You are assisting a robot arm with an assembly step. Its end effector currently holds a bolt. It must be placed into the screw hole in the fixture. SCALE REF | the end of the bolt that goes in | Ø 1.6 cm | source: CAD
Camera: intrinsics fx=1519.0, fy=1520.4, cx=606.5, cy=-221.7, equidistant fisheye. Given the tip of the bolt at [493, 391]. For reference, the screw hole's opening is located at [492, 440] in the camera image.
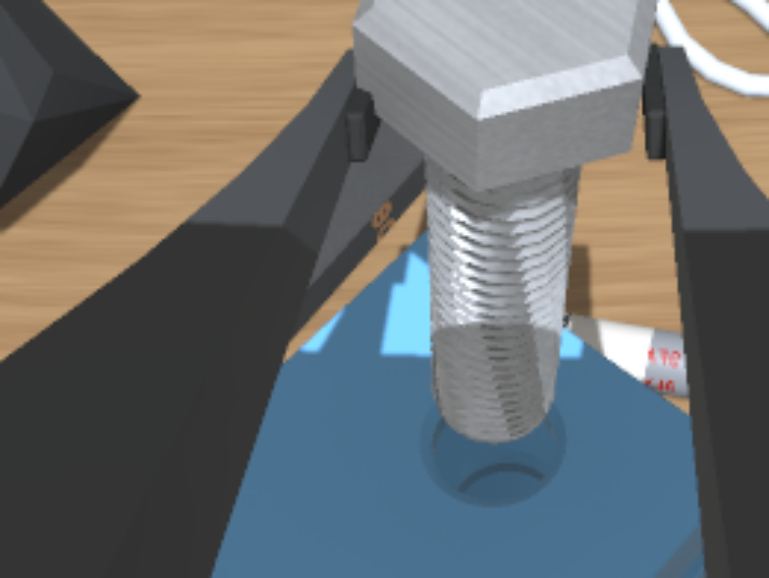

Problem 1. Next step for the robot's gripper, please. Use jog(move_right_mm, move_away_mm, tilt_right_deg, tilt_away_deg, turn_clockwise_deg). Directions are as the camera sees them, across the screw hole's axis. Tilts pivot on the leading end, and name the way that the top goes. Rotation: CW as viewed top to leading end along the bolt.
jog(-1.2, -0.4, -5, 1, 0)
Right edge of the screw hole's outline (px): [554, 430]
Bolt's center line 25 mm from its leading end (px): [497, 301]
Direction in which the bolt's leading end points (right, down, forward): [-0.08, 0.74, 0.66]
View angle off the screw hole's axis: 24 degrees
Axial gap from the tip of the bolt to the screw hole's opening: 15 mm
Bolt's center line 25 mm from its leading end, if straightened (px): [478, 300]
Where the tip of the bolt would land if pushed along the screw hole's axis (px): [501, 436]
